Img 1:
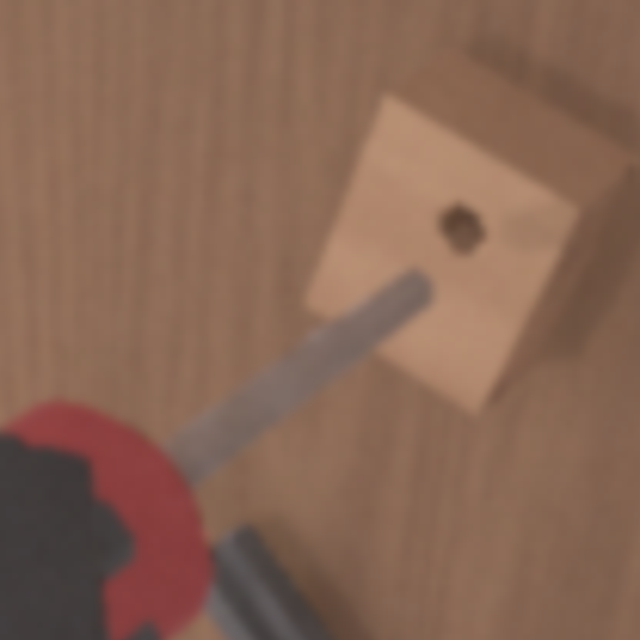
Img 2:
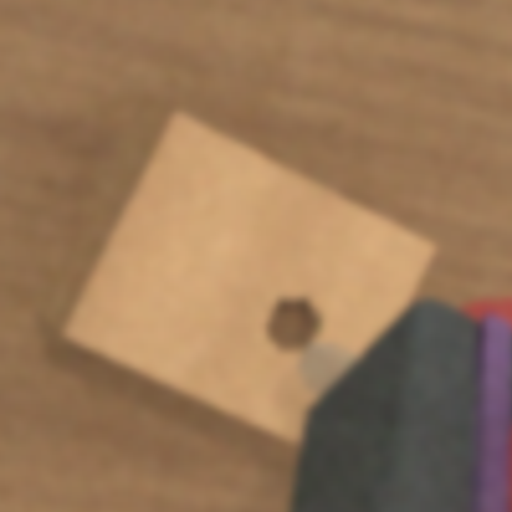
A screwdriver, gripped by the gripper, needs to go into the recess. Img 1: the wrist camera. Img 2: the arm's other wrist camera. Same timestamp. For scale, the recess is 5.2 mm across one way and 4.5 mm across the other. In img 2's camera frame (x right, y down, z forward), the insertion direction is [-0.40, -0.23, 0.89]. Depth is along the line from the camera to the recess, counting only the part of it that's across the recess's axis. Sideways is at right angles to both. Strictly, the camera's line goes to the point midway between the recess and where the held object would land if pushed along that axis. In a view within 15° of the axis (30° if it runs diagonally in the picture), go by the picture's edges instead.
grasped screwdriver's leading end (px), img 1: (417,286)
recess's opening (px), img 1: (461,229)
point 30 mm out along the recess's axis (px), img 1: (281,378)
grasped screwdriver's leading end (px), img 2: (320,366)
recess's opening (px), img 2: (293,325)
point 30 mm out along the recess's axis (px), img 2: (407,403)
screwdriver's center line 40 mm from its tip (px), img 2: (488,448)
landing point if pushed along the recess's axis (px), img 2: (285,341)
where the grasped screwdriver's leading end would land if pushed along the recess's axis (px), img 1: (475,238)

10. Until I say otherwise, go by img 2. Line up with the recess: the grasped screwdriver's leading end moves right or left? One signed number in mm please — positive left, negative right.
-0.8

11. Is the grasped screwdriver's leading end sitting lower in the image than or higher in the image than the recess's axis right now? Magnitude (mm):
lower, 1.3 mm

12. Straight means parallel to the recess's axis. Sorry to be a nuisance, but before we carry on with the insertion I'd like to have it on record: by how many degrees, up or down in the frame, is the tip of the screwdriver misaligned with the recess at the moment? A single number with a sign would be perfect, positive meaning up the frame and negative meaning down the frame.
-4°

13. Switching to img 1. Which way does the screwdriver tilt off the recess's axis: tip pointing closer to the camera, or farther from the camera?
closer

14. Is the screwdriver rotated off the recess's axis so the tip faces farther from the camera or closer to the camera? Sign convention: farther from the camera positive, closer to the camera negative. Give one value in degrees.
-3
